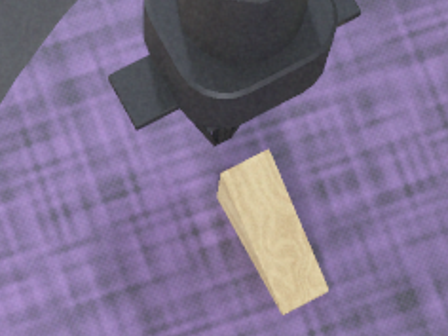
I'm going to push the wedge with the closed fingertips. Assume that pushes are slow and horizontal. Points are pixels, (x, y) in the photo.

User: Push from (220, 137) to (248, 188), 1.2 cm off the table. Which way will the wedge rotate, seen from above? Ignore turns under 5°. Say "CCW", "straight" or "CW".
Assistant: straight
